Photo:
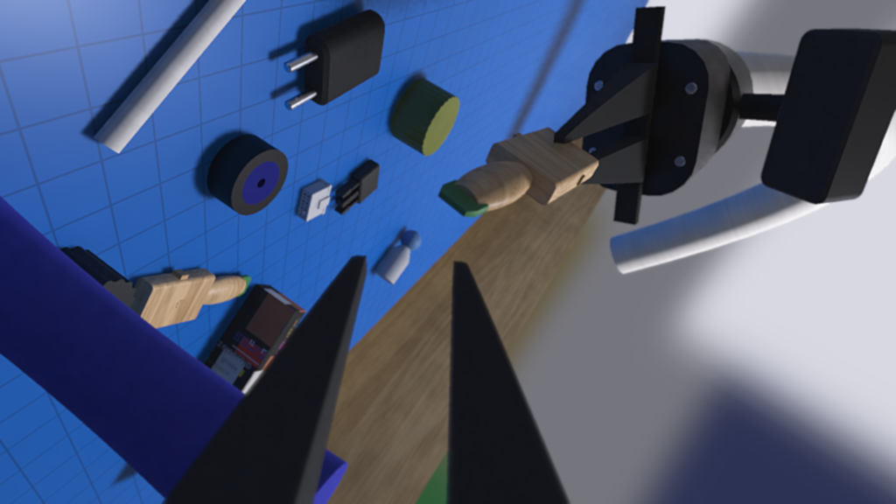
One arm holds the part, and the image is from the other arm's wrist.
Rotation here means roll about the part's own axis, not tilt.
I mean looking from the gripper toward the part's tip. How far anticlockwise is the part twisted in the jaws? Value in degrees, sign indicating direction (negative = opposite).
27
